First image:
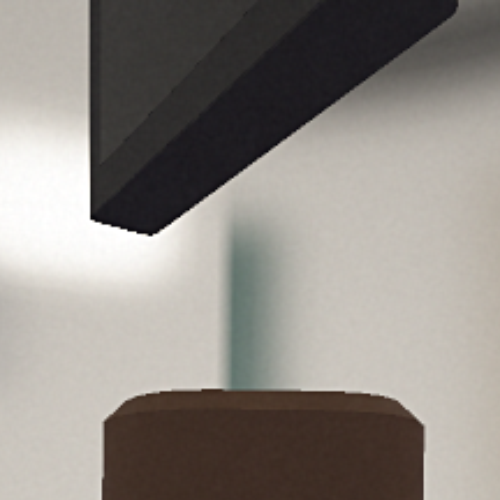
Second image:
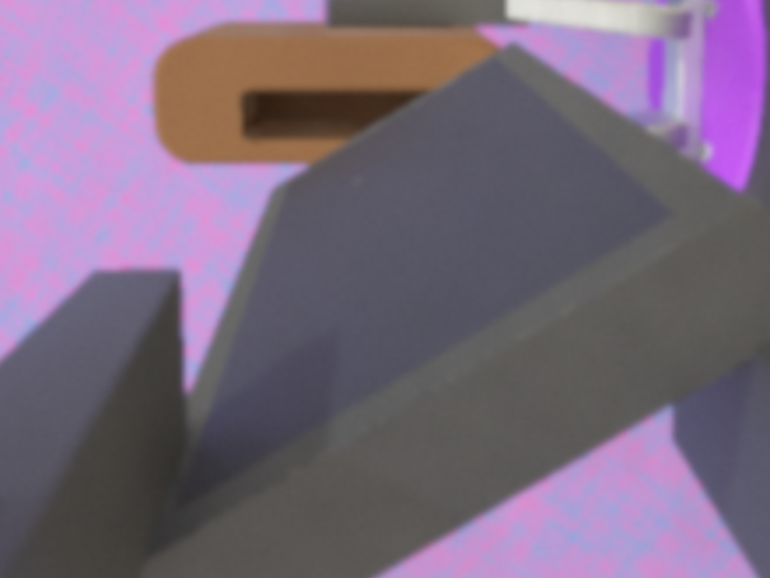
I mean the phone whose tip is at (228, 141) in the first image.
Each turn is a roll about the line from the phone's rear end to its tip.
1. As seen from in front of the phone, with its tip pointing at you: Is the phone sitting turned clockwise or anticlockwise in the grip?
clockwise

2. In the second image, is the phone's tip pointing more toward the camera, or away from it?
away

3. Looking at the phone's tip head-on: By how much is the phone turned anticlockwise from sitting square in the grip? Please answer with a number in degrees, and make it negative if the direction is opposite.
-31

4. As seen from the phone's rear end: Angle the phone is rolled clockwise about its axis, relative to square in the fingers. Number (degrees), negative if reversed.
-31
